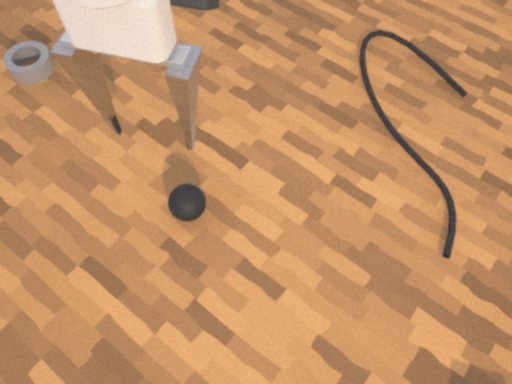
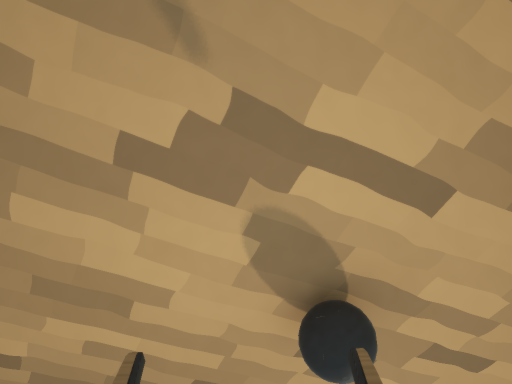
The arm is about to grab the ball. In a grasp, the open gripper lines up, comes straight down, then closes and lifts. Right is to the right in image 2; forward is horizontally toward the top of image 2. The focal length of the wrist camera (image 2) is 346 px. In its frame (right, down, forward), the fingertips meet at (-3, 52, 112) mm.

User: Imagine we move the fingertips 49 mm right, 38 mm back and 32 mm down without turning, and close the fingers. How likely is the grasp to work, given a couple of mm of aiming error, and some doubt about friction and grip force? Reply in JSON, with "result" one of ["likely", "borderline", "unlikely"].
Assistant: {"result": "likely"}
